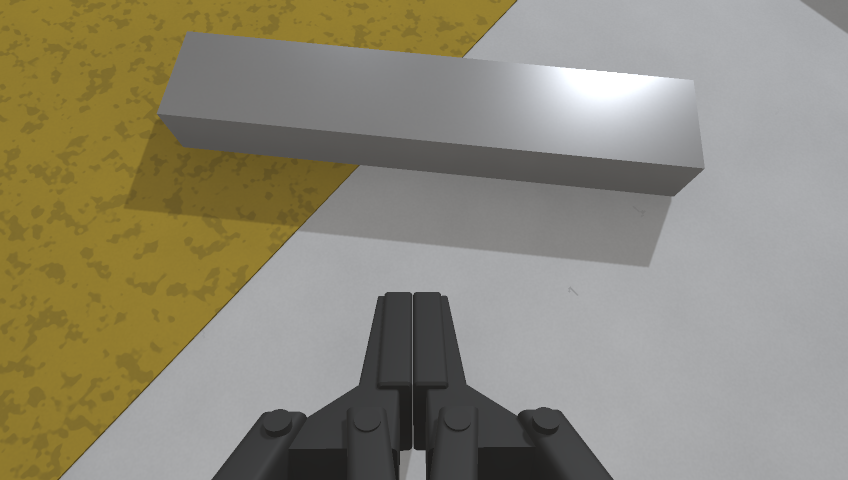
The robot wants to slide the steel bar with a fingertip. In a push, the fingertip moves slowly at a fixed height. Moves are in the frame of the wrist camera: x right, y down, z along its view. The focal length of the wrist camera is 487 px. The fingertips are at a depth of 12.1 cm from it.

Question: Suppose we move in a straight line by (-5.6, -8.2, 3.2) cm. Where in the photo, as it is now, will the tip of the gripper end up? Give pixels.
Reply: (238, 43)

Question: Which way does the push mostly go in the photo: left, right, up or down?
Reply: up

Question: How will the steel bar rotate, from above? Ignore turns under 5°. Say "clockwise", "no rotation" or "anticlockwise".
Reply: clockwise
